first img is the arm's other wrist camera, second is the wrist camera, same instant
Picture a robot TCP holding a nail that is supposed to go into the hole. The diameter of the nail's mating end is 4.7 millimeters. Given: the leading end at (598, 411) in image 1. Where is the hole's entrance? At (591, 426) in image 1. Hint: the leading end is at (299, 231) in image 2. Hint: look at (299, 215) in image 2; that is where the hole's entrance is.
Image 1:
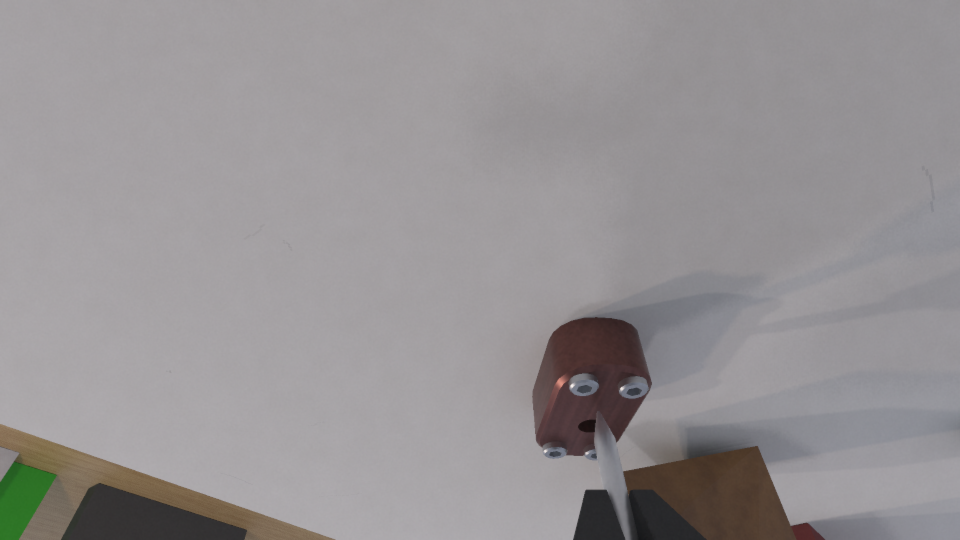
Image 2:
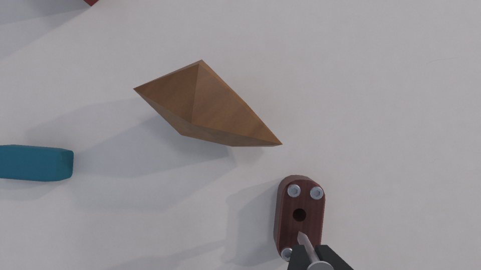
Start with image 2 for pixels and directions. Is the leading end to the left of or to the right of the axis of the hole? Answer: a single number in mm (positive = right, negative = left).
-0.2
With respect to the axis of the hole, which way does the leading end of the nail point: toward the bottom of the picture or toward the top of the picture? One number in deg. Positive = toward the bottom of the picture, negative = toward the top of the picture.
-2
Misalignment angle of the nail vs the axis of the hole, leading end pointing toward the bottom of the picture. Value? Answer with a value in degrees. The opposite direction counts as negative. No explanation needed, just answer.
-2
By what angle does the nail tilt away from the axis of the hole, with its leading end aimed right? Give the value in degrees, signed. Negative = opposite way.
1
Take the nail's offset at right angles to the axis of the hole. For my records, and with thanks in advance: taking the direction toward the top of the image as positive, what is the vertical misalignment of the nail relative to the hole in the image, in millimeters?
-8.0 mm
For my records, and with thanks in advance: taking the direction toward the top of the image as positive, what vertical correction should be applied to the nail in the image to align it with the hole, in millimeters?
+8.0 mm
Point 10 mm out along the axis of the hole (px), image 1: (598, 466)
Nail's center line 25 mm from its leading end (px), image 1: (623, 525)
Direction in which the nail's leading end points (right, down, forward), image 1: [-0.02, -0.69, 0.72]
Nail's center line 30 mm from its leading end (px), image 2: (316, 267)
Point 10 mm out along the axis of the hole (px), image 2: (304, 222)
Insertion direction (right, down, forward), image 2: [0.00, -0.02, 1.00]
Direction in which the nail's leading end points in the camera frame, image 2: [0.02, -0.05, 1.00]
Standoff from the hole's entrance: 0.7 mm
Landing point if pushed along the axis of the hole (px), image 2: (298, 231)
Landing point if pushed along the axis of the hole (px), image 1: (597, 409)
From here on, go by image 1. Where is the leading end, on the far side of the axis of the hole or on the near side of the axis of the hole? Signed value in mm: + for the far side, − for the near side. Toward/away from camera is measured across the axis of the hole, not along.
-7.8
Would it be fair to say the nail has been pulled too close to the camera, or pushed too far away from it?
pulled
